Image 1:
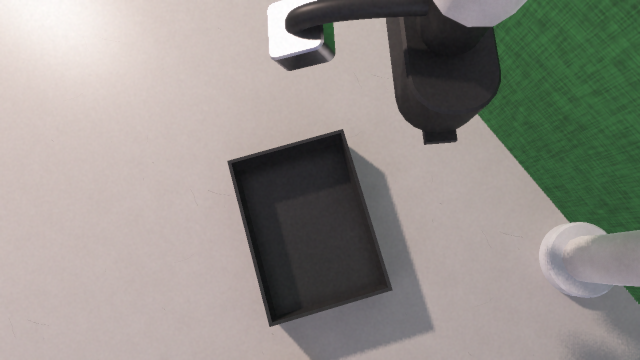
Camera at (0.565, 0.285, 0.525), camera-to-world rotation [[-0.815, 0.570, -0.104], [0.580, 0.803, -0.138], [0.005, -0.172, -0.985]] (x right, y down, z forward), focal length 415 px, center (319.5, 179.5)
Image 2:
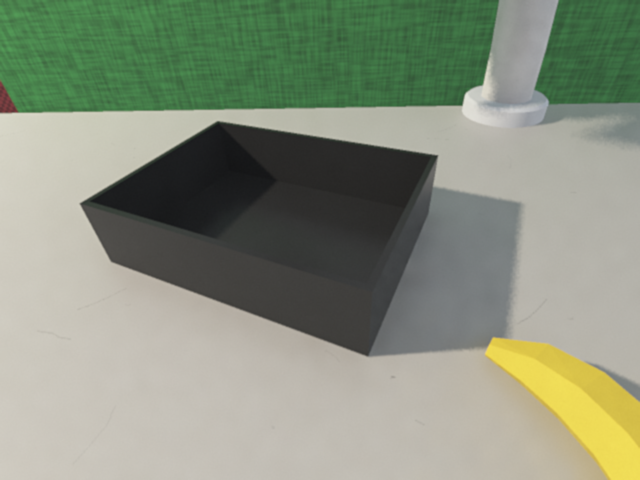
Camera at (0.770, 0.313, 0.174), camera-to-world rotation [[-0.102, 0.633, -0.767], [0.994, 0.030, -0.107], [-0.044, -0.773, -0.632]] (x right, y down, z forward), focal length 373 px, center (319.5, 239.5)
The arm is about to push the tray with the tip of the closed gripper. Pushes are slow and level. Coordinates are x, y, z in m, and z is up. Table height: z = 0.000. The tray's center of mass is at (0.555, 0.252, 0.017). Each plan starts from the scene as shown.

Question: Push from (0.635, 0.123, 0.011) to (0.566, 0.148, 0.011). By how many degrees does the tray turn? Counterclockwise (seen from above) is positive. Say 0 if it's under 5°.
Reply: -12

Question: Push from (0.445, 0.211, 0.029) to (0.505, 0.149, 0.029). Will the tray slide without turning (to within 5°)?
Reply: No.
